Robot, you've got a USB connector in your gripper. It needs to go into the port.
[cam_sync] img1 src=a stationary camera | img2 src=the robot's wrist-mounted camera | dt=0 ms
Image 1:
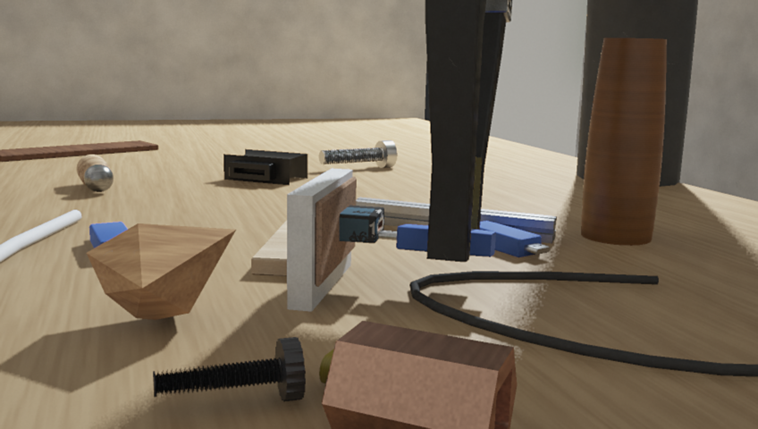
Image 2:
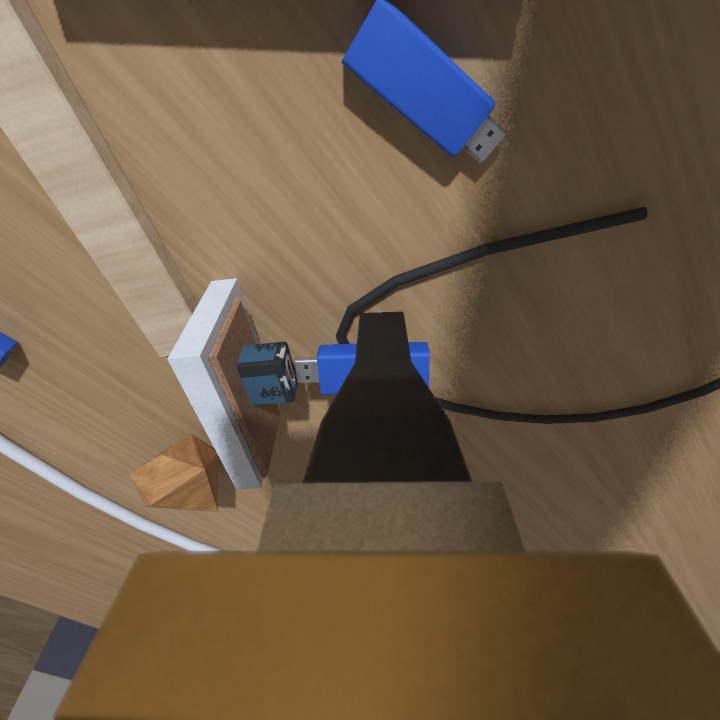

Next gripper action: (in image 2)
Swing the USB connector's back end 3 deg toward the top of the picture and 2 deg toward the viewer, pivoting on its leading end. Twist it 9 deg anticlockwise, as seen from its back end. Move the USB connector 3.5 mm toward the viewer. Then guide it straight in.
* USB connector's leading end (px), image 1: [381, 234]
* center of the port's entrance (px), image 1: [380, 225]
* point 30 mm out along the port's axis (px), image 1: [467, 231]
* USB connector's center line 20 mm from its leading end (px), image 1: [438, 239]
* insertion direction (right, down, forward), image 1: [-0.98, -0.07, 0.19]
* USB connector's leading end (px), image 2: [296, 370]
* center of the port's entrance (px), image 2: [290, 372]
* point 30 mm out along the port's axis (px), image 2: [396, 362]
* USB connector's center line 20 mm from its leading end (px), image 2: [364, 368]
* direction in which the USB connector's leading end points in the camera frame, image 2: [-1.00, 0.03, 0.06]
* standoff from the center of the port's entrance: 0.8 mm
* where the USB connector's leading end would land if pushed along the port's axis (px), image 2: [293, 370]
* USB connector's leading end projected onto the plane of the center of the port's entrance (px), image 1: [378, 234]
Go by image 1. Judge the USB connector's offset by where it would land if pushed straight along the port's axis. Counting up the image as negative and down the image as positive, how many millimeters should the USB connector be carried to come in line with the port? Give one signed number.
-3.3 mm
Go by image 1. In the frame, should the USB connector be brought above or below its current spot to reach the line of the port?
Above
